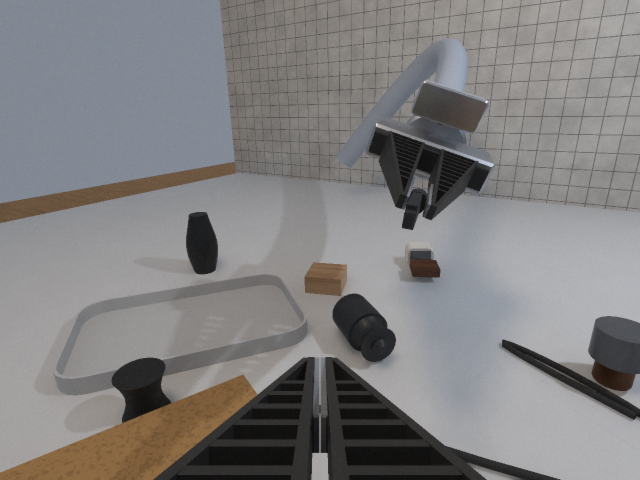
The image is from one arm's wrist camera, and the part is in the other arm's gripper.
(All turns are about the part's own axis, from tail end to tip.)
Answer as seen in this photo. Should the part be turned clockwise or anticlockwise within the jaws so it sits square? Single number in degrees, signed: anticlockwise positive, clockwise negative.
-12
